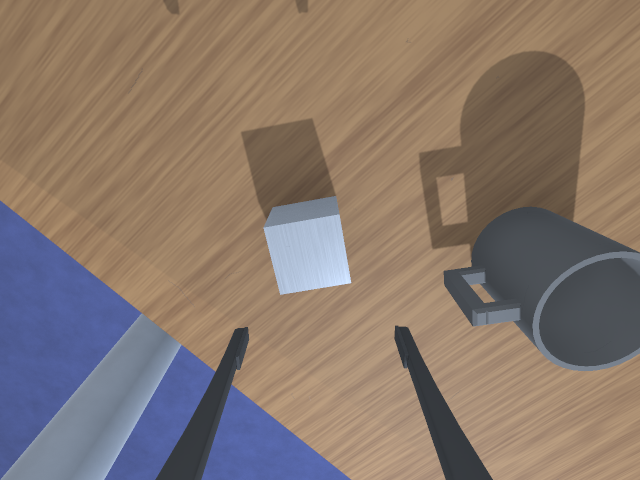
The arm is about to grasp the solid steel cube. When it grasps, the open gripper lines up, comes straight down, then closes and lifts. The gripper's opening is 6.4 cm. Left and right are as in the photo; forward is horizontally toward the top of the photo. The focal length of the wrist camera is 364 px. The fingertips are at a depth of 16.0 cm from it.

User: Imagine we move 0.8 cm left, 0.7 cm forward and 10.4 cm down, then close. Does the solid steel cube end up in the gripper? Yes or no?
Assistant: Yes

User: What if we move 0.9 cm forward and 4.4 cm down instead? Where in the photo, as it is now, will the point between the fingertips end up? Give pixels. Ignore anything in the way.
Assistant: (321, 270)

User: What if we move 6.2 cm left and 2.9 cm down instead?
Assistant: (200, 299)

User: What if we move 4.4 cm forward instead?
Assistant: (321, 238)

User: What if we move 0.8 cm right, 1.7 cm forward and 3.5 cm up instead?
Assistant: (346, 350)

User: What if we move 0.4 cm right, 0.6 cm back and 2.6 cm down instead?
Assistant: (328, 312)

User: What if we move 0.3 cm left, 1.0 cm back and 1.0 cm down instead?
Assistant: (316, 339)

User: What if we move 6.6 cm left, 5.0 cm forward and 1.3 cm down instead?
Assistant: (165, 215)

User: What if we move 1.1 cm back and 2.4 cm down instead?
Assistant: (321, 322)
